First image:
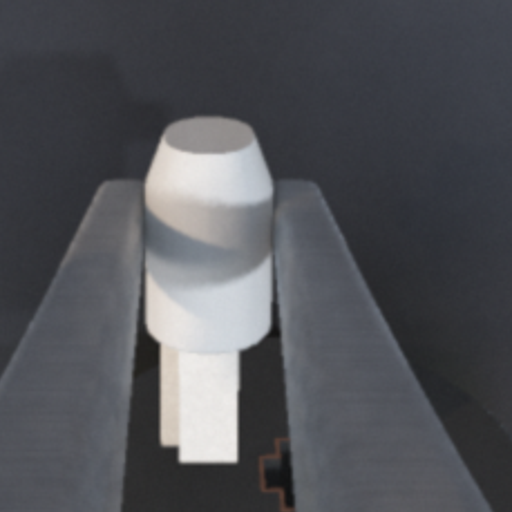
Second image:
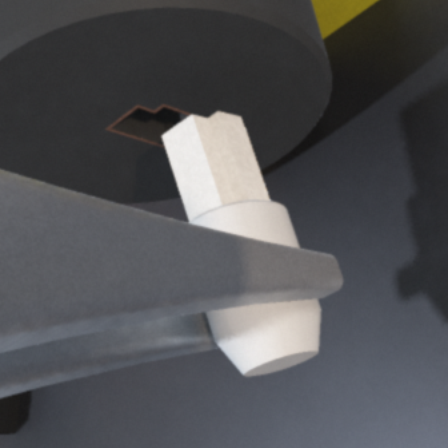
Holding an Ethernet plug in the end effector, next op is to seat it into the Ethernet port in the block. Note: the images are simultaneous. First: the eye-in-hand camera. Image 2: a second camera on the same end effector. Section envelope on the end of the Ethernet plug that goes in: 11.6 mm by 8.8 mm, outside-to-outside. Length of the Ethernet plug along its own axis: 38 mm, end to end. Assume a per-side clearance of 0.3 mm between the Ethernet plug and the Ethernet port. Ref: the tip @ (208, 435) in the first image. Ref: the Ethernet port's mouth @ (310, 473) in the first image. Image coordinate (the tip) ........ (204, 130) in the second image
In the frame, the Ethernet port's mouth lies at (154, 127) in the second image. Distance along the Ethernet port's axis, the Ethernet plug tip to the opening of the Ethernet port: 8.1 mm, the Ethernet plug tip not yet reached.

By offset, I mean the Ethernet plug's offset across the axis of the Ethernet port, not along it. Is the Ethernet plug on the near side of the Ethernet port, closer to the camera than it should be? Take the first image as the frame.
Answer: Yes

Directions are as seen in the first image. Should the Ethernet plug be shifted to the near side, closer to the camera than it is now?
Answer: No

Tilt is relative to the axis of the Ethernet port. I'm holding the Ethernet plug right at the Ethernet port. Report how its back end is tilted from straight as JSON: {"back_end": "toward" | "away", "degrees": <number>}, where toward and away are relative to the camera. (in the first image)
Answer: {"back_end": "away", "degrees": 7.4}

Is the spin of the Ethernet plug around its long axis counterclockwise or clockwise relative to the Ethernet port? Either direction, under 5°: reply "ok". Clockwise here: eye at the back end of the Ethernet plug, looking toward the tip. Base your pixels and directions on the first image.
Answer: ok

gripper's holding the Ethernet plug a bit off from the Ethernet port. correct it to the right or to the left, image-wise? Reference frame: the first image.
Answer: to the right

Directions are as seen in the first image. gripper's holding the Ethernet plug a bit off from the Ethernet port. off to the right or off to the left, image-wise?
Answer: to the left
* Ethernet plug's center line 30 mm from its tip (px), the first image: (208, 201)
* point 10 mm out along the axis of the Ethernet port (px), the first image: (313, 406)
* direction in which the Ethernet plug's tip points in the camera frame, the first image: [0.00, 0.97, 0.25]
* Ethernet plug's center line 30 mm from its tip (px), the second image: (264, 312)
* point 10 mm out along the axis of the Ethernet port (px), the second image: (165, 181)
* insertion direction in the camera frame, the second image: [-0.27, -0.92, 0.28]
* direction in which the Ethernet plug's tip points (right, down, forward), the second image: [-0.34, -0.93, 0.17]
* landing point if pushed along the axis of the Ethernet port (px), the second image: (193, 84)
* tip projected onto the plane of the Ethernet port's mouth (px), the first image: (208, 489)

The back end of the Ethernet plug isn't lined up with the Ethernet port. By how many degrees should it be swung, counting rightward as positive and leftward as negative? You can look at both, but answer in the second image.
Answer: -5.0°

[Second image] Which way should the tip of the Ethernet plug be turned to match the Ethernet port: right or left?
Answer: Right

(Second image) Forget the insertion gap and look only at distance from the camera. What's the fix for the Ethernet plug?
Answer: Move it away from the camera.

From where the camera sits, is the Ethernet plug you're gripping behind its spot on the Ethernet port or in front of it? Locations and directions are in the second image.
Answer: In front
